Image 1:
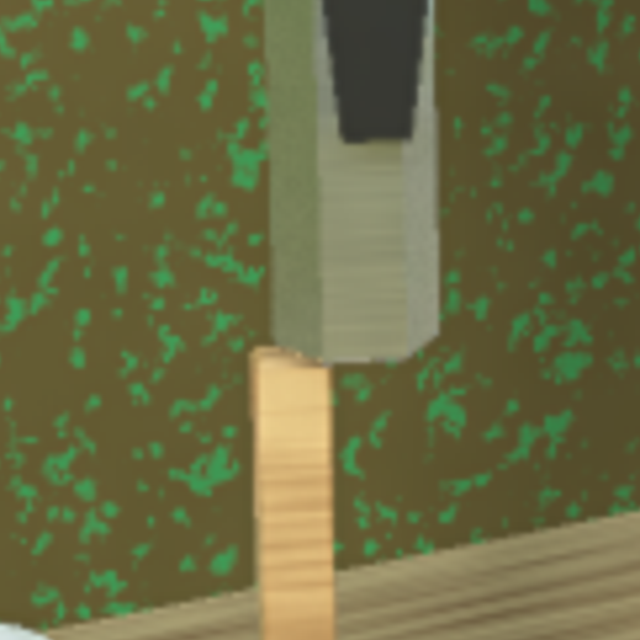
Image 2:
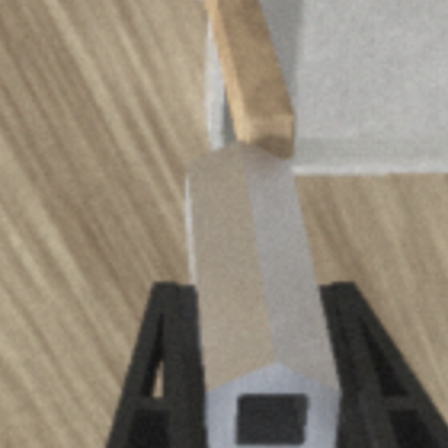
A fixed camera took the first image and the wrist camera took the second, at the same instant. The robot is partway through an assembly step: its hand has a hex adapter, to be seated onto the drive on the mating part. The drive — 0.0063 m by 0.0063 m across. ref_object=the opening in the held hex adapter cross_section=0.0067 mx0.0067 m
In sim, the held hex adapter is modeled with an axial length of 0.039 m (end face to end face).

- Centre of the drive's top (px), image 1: (289, 351)
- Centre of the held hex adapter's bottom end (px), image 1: (357, 341)
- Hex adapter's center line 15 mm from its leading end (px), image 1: (353, 174)
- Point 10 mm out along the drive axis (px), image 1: (286, 239)
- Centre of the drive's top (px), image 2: (269, 141)
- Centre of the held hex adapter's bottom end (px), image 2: (237, 187)
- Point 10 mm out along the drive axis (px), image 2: (282, 188)
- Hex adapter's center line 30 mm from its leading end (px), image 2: (261, 355)
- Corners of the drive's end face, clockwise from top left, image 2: (249, 123), (293, 122), (290, 159), (247, 160)
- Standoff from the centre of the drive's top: 1.6 mm
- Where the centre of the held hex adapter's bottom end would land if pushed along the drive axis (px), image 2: (235, 180)
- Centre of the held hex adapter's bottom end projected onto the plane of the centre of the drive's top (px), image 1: (357, 358)
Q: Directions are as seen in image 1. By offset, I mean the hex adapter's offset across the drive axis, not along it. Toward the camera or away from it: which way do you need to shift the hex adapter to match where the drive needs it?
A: Away
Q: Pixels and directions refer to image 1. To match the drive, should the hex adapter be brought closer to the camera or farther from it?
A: Farther
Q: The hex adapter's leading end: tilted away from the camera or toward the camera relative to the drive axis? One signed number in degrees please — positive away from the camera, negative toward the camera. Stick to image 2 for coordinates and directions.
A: 1.0
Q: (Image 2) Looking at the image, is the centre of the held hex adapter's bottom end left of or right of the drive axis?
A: Left
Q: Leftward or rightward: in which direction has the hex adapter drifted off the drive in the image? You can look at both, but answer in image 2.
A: Leftward
